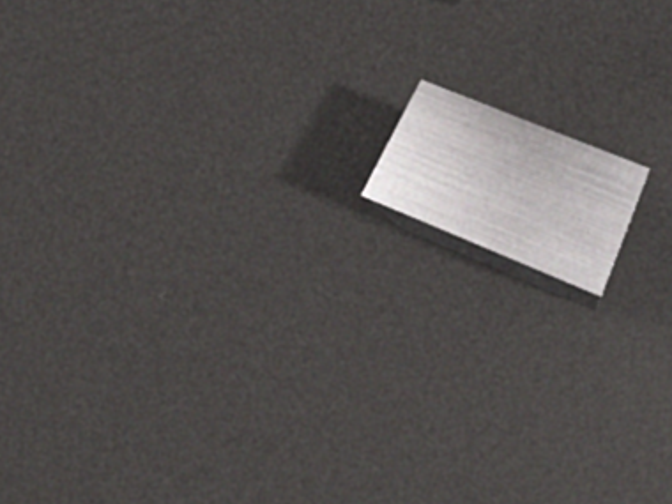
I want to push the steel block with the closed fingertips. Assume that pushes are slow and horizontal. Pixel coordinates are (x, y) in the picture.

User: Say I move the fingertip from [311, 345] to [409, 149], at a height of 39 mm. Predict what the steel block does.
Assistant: It slides, and turns clockwise by about 25° (seen from above).
